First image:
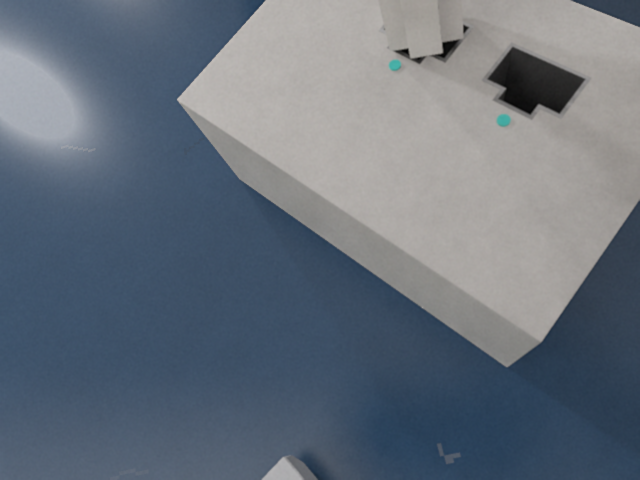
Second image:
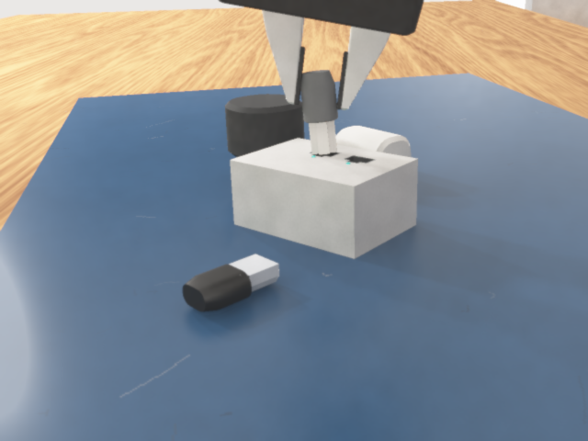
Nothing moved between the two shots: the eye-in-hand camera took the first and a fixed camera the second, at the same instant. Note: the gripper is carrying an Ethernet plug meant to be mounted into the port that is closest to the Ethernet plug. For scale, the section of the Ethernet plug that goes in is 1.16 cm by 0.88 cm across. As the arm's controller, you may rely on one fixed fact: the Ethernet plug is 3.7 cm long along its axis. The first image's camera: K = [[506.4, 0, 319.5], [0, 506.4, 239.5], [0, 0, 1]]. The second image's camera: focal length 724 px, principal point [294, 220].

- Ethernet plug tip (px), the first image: [425, 30]
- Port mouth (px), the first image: [425, 28]
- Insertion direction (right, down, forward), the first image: [0.20, 0.33, 0.92]
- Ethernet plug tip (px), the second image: [324, 151]
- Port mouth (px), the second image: [324, 153]
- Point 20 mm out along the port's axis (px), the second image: [324, 110]
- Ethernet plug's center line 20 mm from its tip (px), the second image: [320, 109]
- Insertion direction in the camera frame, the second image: [0.03, 0.94, 0.35]
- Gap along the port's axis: 0.8 mm
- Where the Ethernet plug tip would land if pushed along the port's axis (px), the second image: [324, 153]
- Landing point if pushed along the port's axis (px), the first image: [425, 33]

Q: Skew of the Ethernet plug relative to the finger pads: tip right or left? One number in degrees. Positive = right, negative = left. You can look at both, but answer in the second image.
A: +13

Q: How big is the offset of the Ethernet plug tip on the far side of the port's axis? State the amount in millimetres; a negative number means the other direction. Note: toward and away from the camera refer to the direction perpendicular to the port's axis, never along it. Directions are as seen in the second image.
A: -1.0

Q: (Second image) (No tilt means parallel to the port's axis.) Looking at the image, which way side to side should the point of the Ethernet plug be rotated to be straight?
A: Left

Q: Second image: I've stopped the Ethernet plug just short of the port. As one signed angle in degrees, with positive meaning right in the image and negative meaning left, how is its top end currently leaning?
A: -5°

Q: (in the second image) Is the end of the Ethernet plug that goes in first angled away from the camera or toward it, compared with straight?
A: toward

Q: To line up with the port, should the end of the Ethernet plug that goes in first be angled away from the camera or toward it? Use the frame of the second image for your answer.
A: away

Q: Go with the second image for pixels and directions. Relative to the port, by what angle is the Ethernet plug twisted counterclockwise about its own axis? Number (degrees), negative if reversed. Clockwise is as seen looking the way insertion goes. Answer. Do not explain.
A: +37

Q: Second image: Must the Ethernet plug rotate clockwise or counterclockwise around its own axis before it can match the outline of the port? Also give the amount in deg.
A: 37° clockwise

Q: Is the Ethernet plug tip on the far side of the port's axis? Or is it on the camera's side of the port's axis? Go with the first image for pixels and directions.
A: Camera's side

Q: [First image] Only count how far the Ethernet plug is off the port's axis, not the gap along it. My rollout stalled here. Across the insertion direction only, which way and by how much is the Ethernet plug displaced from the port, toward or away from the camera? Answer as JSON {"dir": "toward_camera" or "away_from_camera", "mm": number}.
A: {"dir": "toward_camera", "mm": 1.1}
